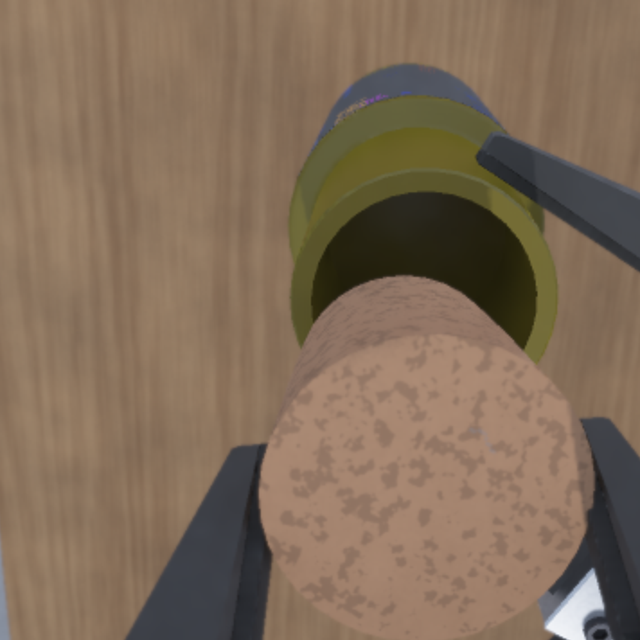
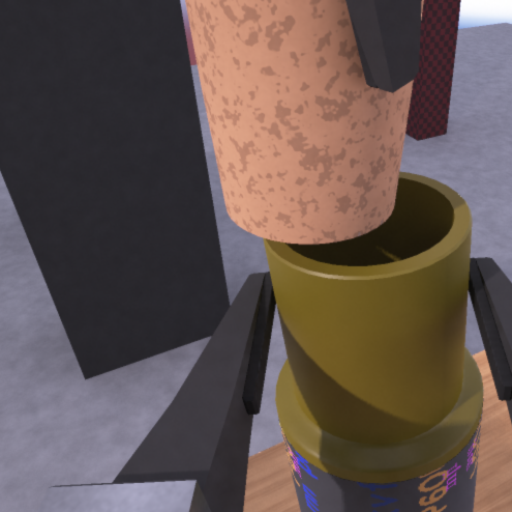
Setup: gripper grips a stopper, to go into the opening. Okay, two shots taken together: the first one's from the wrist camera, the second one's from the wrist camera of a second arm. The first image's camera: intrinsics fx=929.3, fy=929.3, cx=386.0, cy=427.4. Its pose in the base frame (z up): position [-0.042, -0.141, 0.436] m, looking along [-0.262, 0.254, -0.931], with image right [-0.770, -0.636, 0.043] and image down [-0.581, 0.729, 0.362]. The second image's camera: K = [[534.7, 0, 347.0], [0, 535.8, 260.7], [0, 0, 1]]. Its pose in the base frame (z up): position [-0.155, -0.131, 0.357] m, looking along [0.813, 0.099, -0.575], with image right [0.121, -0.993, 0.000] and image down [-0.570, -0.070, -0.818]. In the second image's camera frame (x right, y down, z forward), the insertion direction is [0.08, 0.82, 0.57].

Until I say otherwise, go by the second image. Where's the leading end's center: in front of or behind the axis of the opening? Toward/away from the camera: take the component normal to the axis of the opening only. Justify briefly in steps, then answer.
The second image: leading end at (310, 198), opening at (365, 215)
The first image: leading end at (401, 378), opening at (424, 305)
Let g be the gap along the axis, d the offset away from the second image's camera, and s the offset to the right in the second image
s ≈ -9.4 mm
In the second image it looks 3.6 mm out along the axis: 0.87 g + 0.5 d + 0.03 s = 3.6
In the first image it looks -4.2 mm across the axis (right is positive): -0.81 d + 0.58 s = -4.2
Solving: g = 5.4 mm, d = -1.5 mm
Answer: in front

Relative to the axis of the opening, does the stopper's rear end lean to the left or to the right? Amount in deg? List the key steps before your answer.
Leading end at (310, 198)
30 mm back along its center line: (306, 11)
If it were straight, that would be at (285, 12)
The difference has a component of 21.0 px to the right
At about 7.02 px/mm, that's 21.0 / 7.02 = 3.0 mm
Its rear end leans asin(3.0 / 30) = 6° that way, so its leading end points to the left
Answer: 6° right
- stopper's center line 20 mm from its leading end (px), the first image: (412, 428)
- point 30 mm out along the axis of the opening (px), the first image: (432, 387)
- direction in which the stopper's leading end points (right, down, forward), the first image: [-0.05, -0.35, 0.94]
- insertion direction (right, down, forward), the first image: [0.00, -0.43, 0.90]
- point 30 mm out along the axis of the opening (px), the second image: (352, 42)
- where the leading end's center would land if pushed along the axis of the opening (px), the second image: (314, 225)
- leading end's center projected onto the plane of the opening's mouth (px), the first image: (401, 364)
